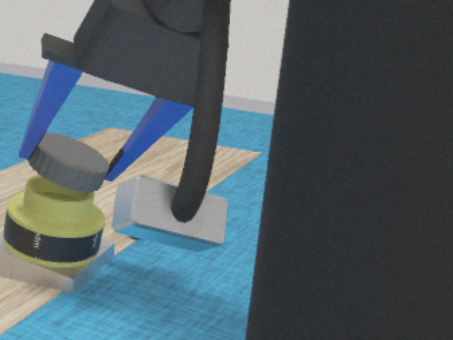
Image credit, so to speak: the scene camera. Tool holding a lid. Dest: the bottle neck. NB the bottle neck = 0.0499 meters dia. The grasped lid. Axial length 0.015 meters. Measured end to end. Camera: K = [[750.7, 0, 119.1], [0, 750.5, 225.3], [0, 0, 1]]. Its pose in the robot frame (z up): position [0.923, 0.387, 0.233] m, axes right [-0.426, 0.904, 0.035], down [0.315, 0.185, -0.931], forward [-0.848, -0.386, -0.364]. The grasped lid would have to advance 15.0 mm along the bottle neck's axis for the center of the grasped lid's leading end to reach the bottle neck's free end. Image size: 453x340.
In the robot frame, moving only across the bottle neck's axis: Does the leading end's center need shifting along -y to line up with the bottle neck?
yes

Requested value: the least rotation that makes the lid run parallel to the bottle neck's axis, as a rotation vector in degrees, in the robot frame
[12, 4, -1]

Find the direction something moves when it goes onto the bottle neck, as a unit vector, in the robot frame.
[0.01, -0.16, -0.99]

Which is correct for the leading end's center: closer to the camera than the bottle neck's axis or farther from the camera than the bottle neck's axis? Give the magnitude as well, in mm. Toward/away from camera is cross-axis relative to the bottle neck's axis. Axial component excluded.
Hard to tell from this view: somewhere between 12.0 mm closer and 1.0 mm closer. A closer look or another angle would help.

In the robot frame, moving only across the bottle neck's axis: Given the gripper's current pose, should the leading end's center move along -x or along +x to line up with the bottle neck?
-x

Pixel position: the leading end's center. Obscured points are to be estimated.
x=64, y=171

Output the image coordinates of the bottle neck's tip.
x=60, y=187

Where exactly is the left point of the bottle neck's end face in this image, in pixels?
x=27, y=181

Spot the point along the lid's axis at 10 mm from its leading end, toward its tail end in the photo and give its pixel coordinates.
x=69, y=159

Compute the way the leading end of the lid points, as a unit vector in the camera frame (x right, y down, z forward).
[-0.39, 0.82, 0.41]

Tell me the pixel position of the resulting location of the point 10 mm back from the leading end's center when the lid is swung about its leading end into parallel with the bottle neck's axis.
x=67, y=158

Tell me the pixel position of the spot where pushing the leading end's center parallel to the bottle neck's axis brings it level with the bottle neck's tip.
x=61, y=190

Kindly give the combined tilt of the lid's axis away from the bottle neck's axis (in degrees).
12
